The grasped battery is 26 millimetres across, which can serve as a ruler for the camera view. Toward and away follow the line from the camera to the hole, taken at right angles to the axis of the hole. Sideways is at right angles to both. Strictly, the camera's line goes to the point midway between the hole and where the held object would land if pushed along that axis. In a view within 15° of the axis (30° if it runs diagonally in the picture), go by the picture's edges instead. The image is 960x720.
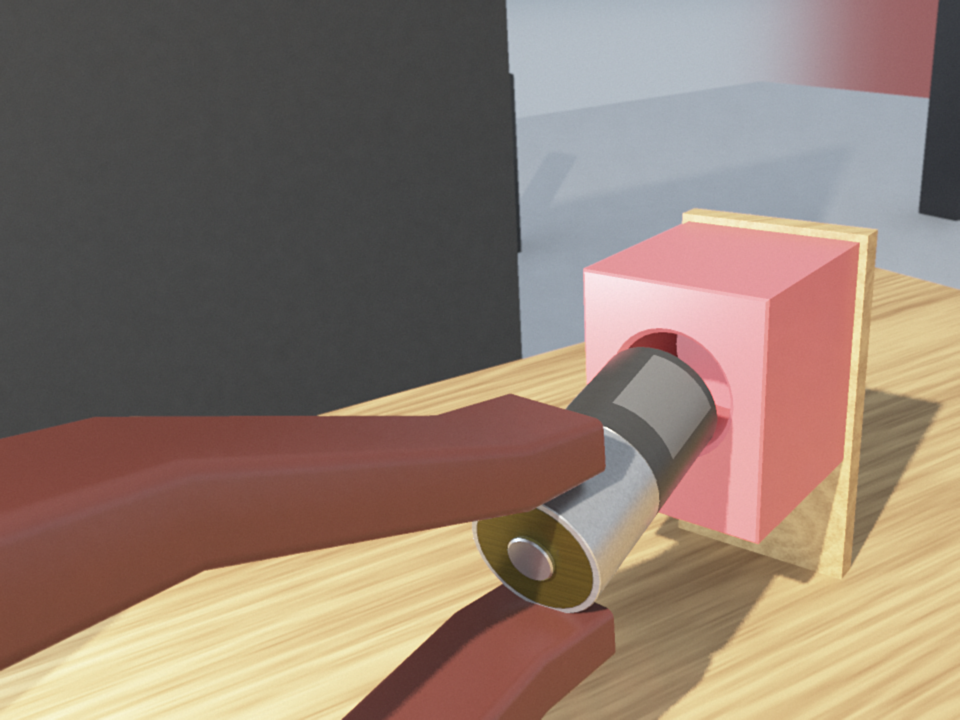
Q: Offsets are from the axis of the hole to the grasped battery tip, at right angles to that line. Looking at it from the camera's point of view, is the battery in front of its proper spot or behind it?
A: front

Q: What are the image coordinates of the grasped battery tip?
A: (658, 401)

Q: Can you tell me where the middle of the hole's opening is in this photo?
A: (669, 394)

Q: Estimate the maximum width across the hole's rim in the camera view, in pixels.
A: 128

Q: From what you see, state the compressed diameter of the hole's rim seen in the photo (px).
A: 102

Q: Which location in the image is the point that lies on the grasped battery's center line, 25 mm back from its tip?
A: (600, 472)

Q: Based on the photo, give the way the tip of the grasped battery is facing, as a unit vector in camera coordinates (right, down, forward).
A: [0.54, -0.51, 0.67]

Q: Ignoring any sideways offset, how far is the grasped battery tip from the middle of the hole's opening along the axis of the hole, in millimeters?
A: 10.2 mm

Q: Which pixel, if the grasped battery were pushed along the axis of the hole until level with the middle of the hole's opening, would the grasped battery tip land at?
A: (682, 384)

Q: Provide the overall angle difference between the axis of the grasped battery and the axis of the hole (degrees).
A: 12
